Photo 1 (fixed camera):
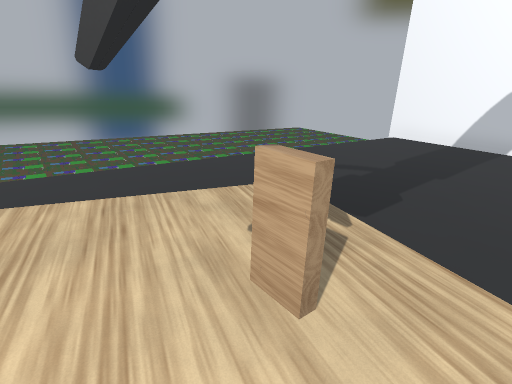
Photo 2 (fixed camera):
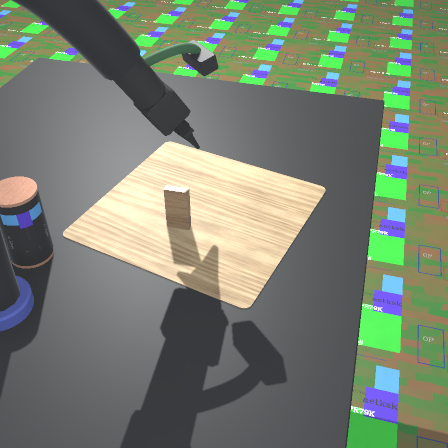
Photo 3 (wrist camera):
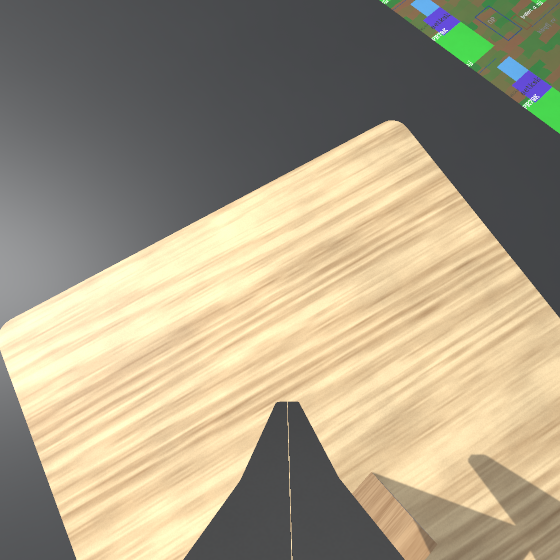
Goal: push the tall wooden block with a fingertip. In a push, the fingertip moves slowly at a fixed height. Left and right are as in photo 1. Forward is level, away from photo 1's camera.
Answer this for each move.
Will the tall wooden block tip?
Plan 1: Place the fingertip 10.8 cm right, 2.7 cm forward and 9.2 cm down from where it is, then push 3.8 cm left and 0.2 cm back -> No.
